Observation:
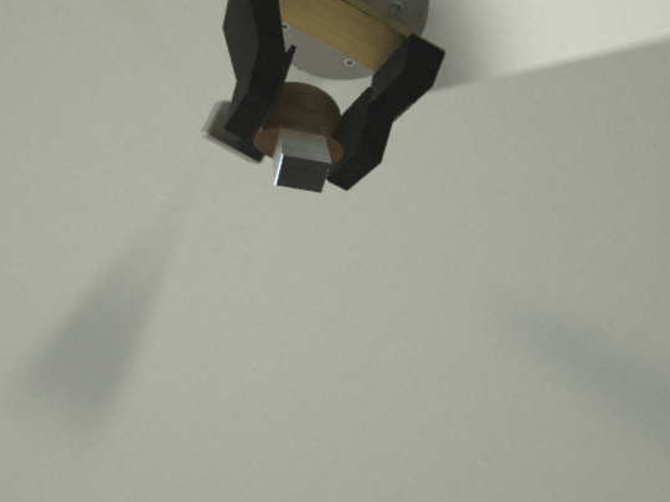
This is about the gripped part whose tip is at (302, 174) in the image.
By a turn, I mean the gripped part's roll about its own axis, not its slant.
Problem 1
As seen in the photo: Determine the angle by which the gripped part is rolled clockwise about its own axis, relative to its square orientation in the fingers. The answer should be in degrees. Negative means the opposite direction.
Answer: -18
